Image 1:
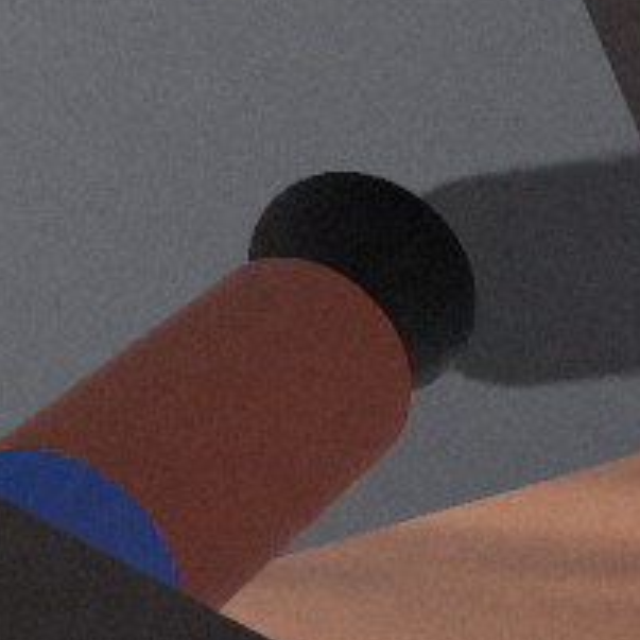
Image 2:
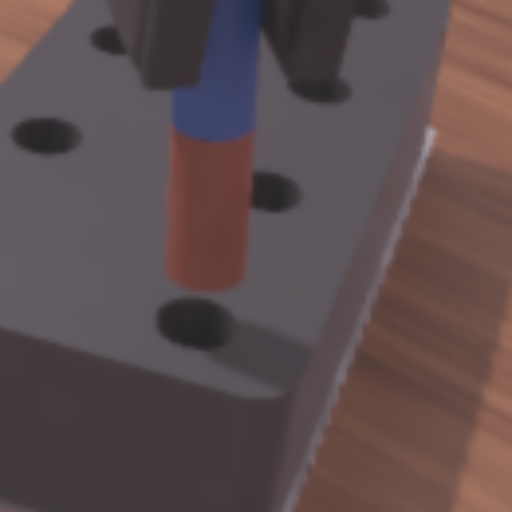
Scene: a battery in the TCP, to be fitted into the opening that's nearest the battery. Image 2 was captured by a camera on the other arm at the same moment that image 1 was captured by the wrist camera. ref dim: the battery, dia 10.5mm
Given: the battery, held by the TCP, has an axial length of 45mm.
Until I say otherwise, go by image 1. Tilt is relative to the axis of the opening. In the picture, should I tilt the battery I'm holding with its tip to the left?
Yes
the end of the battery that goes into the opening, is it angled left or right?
right
